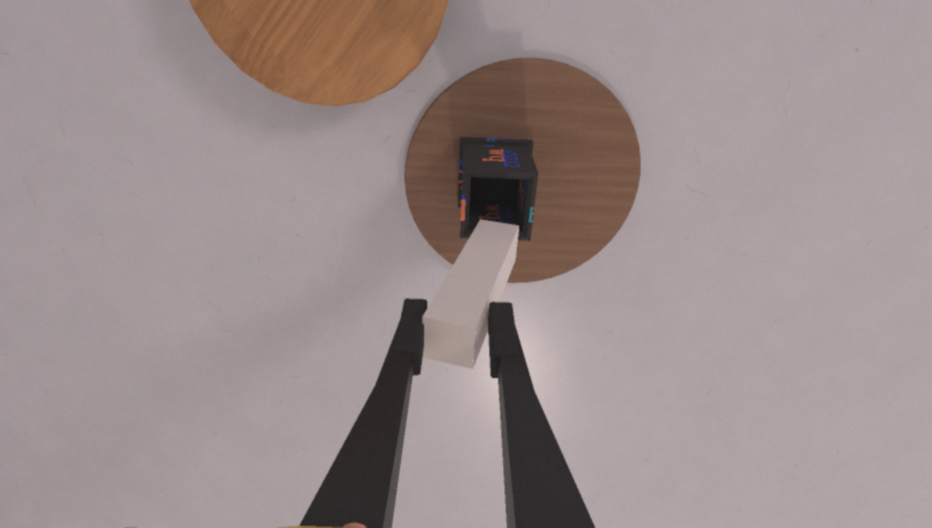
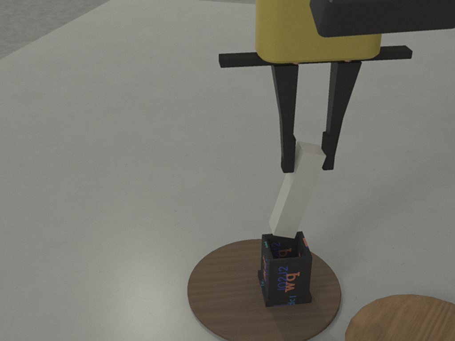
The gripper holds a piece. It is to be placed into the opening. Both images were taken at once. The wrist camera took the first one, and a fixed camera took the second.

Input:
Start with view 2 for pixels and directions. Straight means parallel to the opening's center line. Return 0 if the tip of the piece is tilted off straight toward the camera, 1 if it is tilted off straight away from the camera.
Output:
0

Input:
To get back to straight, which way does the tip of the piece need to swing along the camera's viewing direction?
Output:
Away from the camera

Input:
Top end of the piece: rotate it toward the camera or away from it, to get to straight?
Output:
Toward

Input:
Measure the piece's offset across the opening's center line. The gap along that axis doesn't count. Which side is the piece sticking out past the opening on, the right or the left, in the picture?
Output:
left

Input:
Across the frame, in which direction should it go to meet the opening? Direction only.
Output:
right

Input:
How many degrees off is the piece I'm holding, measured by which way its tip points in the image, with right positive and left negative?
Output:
-15°

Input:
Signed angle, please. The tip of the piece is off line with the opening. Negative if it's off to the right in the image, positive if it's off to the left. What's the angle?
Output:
15°

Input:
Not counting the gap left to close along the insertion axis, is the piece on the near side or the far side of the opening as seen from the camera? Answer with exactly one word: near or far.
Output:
far

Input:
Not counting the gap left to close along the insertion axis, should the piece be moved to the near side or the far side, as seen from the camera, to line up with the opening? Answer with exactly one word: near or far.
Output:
near
